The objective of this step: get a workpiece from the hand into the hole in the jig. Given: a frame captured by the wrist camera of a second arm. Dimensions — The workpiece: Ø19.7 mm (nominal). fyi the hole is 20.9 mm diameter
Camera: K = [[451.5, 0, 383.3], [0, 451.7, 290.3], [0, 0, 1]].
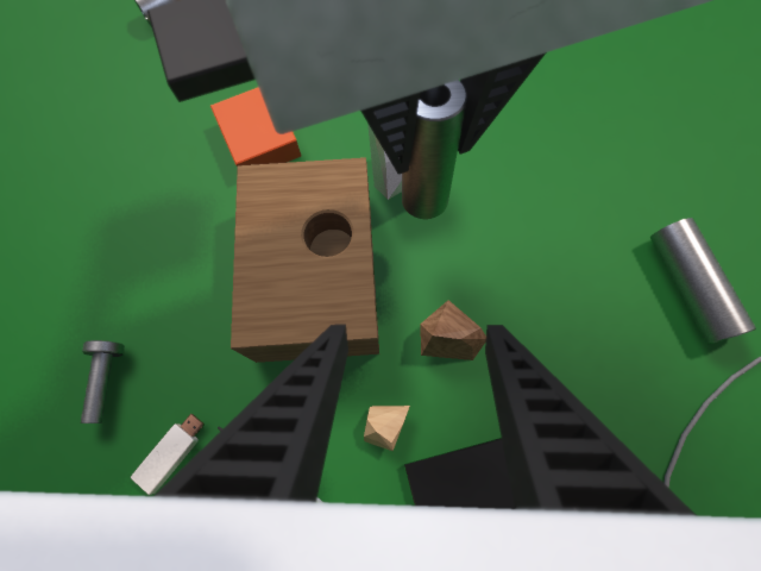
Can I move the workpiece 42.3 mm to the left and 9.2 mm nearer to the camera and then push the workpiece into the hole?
No. Tilt the workpiece's top 4° nearer to the camera, pivoting on its lower end. Then make that move, and push it straight in.
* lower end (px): (425, 198)
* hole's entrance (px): (327, 233)
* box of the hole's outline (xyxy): [303, 211, 351, 255]
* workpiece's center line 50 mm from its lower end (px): (433, 110)
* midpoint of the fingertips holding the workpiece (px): (430, 153)
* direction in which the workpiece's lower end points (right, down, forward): [0.03, 0.37, 0.93]
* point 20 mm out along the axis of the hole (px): (320, 211)
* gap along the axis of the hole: 8.1 mm
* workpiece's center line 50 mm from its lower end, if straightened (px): (436, 119)
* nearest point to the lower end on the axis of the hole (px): (324, 224)
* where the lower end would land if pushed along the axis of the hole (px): (423, 208)
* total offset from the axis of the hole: 43.3 mm
